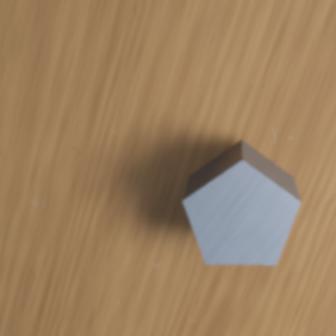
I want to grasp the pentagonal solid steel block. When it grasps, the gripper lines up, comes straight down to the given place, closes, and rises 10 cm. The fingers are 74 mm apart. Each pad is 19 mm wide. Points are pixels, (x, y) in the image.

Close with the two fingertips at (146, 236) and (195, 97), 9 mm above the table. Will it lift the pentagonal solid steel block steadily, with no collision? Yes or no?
No
